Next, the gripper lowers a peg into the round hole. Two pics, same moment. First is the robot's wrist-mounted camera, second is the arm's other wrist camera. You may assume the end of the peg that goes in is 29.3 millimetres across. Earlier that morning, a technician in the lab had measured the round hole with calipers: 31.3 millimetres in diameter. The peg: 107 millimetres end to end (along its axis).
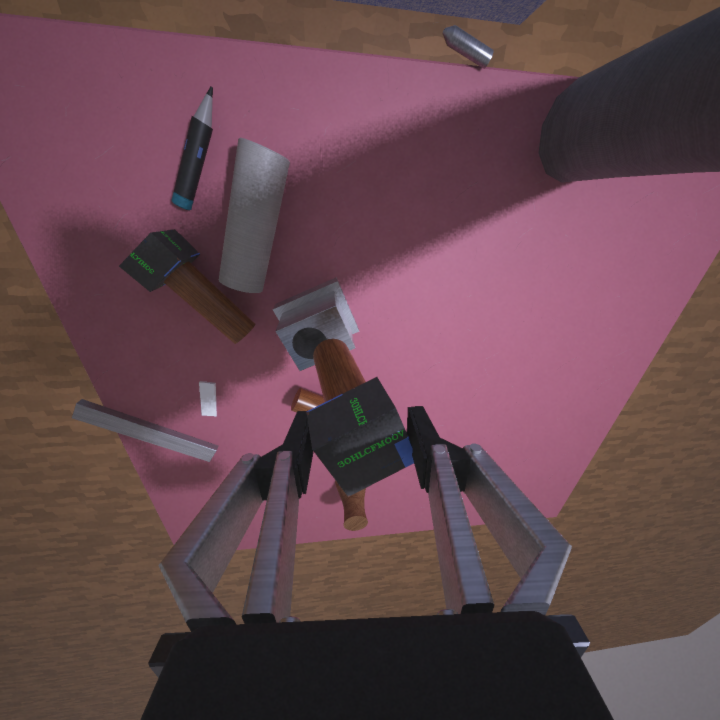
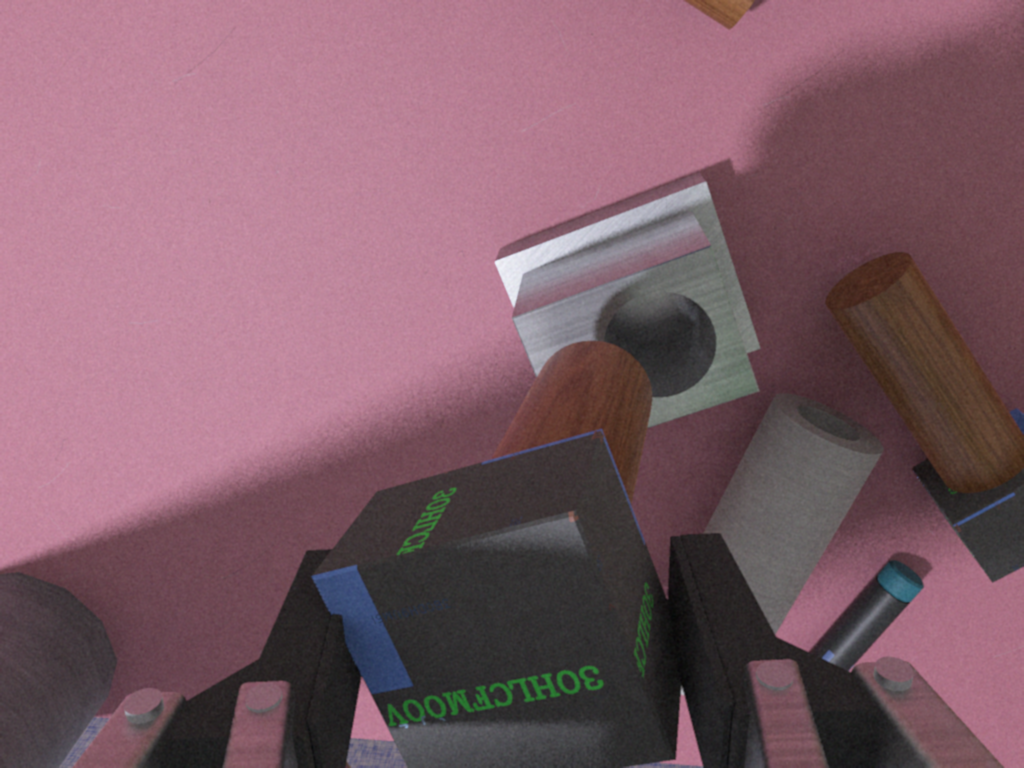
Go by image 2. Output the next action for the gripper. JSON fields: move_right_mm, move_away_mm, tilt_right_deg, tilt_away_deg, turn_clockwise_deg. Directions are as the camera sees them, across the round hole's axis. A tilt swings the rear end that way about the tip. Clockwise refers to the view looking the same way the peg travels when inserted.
{"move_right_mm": 18.9, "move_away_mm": -0.2, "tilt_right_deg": 8, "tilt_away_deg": 2, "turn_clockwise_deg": 0}
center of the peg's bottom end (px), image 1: (331, 355)
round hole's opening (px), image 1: (309, 343)
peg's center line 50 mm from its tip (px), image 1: (344, 390)
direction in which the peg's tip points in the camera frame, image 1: [-0.26, -0.47, 0.84]
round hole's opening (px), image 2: (659, 345)
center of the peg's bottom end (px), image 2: (593, 396)
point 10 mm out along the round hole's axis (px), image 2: (662, 357)
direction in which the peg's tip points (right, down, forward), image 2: [0.22, -0.35, 0.91]
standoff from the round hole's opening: 31.0 mm
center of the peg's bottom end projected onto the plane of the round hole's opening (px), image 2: (592, 354)
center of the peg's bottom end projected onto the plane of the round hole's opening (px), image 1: (330, 339)
